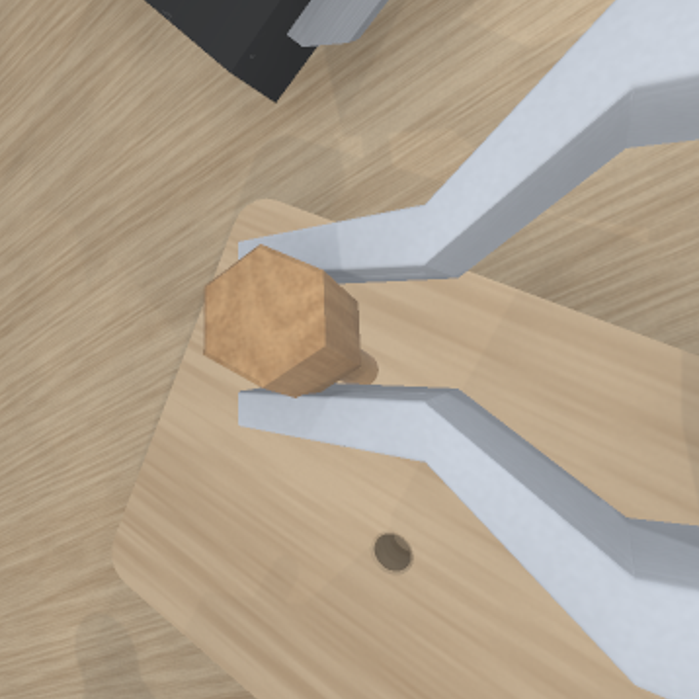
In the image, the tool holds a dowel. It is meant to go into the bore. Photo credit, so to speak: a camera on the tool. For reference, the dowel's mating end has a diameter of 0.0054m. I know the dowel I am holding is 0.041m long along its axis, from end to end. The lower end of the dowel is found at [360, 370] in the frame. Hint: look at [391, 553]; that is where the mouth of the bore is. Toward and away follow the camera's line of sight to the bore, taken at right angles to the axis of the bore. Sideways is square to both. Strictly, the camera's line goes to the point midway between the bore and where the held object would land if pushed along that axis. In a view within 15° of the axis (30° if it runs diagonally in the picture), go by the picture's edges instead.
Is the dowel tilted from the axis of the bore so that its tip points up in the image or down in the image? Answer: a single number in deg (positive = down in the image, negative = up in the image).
6

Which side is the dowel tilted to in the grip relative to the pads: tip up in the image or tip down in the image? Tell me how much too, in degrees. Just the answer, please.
Down, 11 degrees

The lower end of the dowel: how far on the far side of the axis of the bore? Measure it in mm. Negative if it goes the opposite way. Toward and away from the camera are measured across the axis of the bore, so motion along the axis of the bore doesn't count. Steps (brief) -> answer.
Tip at [360, 370], bore at [391, 553]
Gap along the axis ≈ 22.3 mm
Pushed straight in, it lands at [401, 364]
Its miss has a component of 111.9 px toward the camera
Scale that way ≈ 5.31 px/mm
Offset = 111.9 / 5.31 = 21.1 mm
Final answer: -21.1

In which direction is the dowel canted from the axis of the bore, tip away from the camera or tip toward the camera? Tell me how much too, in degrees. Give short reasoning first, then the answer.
Tip at [360, 370]
30 mm back along its center line: [295, 333]
If it were straight, that would be at [272, 382]
The difference has a component of 43.3 px toward the camera
At about 8.25 px/mm, that's 43.3 / 8.25 = 5.2 mm
Its back end leans asin(5.2 / 30) = 10° that way, so its tip points away from the camera
Final answer: Away, 10 degrees

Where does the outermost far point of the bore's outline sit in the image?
[376, 560]

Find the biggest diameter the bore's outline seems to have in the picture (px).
41 px

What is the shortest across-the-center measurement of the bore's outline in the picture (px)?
33 px

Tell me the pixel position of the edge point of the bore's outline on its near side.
[407, 545]

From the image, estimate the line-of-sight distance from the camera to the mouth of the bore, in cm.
13.0 cm

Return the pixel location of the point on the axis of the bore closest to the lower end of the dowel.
[348, 594]
